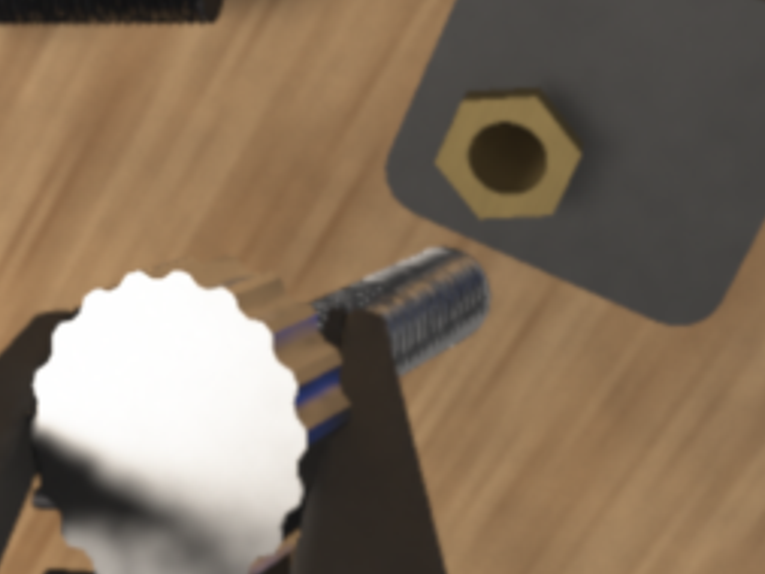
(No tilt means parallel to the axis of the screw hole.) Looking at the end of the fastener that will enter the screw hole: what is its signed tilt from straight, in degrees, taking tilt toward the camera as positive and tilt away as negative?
-14°
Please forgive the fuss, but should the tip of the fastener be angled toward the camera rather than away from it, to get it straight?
Yes
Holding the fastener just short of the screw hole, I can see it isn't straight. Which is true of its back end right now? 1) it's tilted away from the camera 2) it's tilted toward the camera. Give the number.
2
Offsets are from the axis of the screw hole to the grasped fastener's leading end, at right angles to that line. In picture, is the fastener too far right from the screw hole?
No
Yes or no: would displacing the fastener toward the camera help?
No
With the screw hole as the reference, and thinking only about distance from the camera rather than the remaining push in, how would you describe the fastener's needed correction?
Further from the camera
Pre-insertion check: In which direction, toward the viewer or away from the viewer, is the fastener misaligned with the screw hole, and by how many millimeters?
Toward the viewer, 3 mm
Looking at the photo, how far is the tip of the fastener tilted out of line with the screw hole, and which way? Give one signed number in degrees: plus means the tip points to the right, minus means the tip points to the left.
19°
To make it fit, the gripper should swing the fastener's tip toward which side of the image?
Left
